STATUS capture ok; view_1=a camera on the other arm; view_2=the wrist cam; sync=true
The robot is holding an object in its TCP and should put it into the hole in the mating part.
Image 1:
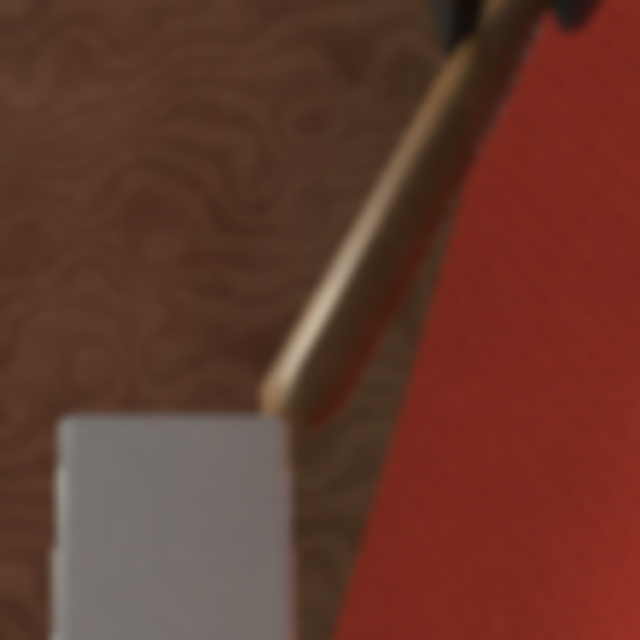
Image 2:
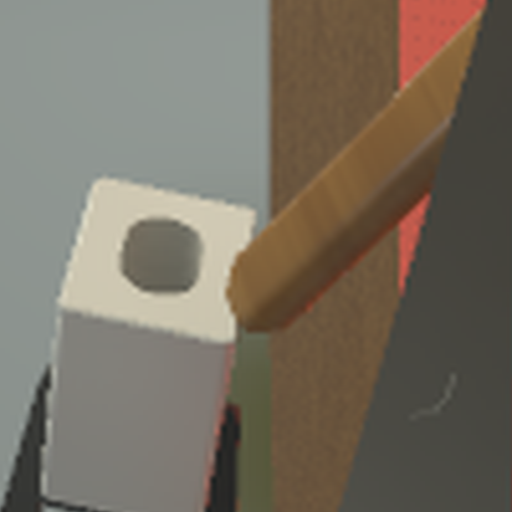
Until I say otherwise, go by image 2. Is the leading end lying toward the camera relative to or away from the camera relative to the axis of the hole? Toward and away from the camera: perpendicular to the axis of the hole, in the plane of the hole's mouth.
toward

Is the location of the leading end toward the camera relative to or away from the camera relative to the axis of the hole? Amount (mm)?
toward, 9 mm

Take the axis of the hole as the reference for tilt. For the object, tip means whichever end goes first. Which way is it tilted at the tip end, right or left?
left

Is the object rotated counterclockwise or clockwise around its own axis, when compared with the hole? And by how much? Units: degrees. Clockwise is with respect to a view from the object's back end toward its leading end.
counterclockwise, 30°

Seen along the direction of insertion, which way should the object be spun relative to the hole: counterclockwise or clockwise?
It should be spun clockwise.

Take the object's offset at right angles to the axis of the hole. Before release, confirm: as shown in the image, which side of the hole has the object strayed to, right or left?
Right

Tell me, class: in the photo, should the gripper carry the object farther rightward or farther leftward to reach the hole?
It should carry it farther leftward.
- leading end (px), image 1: (286, 427)
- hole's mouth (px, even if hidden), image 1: (174, 482)
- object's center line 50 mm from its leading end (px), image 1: (475, 86)
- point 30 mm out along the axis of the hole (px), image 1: (174, 242)
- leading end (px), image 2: (242, 310)
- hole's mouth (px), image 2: (162, 255)
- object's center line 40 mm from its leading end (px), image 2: (453, 104)
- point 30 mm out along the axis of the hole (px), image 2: (194, 62)
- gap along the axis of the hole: 1 mm
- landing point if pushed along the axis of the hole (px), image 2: (241, 317)
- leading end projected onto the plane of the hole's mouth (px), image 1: (286, 439)
